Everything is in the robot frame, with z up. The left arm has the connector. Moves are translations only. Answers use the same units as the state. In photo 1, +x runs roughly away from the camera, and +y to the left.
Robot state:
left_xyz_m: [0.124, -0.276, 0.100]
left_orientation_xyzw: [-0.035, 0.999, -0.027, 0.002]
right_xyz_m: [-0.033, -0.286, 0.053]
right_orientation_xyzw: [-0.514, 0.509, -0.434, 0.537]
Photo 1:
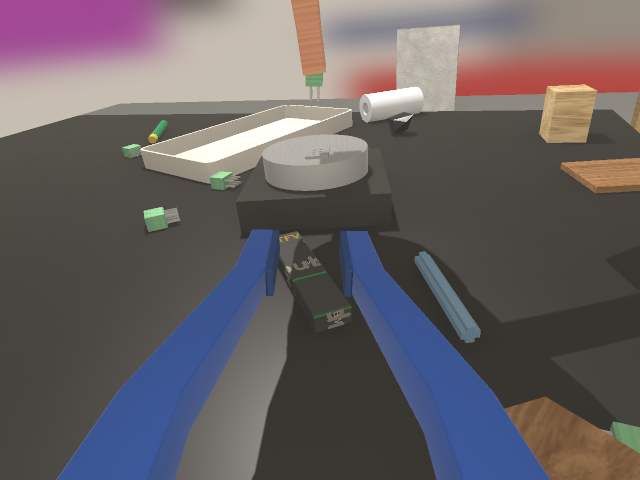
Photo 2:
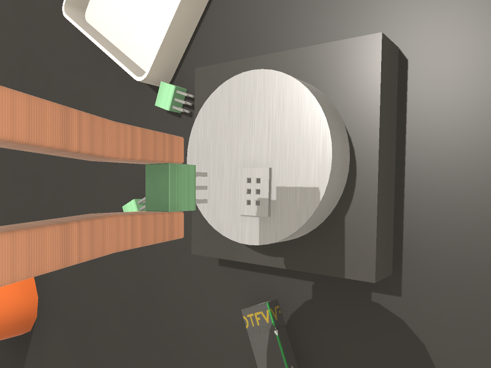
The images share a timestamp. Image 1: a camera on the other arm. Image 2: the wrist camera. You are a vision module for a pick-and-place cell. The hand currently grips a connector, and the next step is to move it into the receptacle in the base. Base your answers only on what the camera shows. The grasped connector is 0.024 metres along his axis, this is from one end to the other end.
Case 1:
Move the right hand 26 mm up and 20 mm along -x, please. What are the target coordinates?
[-0.053, -0.286, 0.079]
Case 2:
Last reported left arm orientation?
[-0.035, 0.999, -0.027, 0.002]
